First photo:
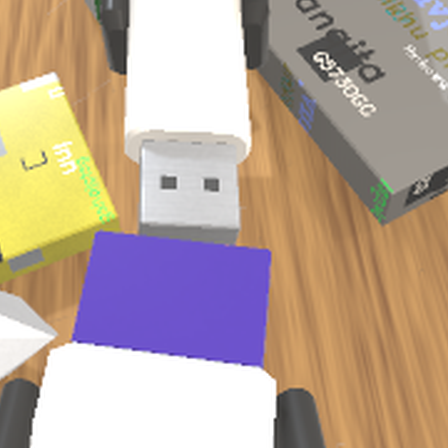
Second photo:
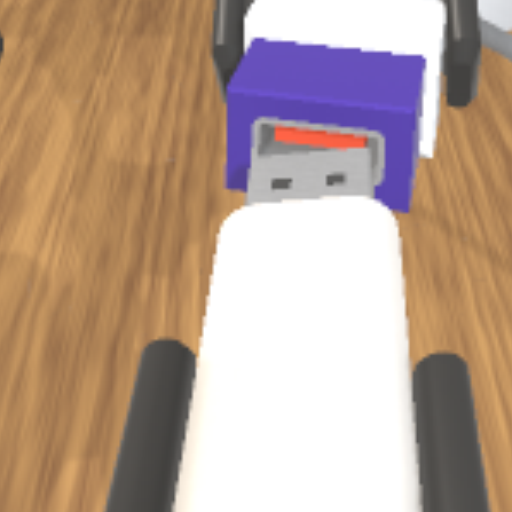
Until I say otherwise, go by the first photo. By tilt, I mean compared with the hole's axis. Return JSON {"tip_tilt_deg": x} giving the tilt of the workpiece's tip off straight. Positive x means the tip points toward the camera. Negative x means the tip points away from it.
{"tip_tilt_deg": 2}

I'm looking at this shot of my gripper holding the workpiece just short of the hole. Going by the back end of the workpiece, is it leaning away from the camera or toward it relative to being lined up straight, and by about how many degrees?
Away from the camera, 2°

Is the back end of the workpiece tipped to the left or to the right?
left

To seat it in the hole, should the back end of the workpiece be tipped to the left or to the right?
right
